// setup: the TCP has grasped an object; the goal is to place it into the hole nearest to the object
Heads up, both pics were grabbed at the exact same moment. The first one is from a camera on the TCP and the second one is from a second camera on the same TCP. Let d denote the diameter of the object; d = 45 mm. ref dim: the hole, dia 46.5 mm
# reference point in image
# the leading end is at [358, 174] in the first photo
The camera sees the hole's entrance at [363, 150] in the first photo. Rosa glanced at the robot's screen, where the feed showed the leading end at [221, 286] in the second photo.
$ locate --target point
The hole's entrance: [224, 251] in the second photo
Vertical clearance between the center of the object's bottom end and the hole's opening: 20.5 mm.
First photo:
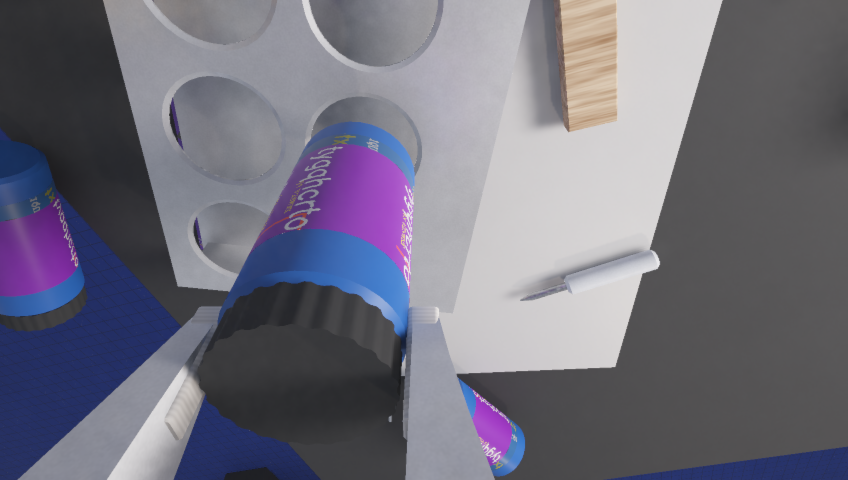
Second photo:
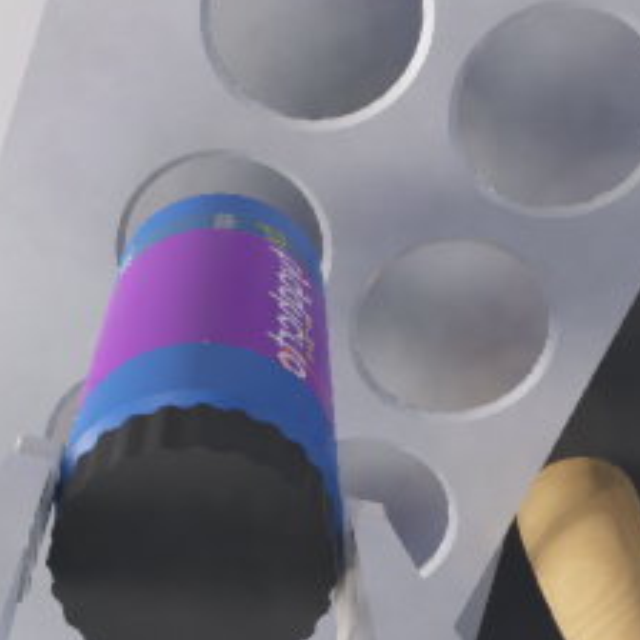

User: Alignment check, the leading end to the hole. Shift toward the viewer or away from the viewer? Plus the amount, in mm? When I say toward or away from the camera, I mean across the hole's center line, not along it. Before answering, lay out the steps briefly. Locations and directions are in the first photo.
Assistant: The first photo: leading end at [358, 174], hole at [363, 150]
The second photo: leading end at [221, 286], hole at [224, 251]
Let g be the gap along the axis, d the offset away from the first photo's camera, and s the offset to the right in the first photo
s ≈ 0.2 mm
In the first photo it looks 9.5 mm out along the axis: 0.44 g + 0.9 d = 9.5
In the second photo it looks 7.6 mm out along the axis: 0.4 g - 0.83 d - 0.39 s = 7.6
Solving: g = 20.4 mm, d = 0.6 mm
So: toward, 0.6 mm
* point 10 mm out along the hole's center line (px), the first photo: [361, 161]
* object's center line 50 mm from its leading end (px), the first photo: [337, 251]
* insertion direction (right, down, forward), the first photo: [0.00, -0.59, 0.81]
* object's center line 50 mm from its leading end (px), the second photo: [209, 401]
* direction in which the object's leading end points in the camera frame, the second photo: [0.00, -0.42, 0.91]
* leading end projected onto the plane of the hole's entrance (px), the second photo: [224, 249]
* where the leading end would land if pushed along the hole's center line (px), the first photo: [364, 151]
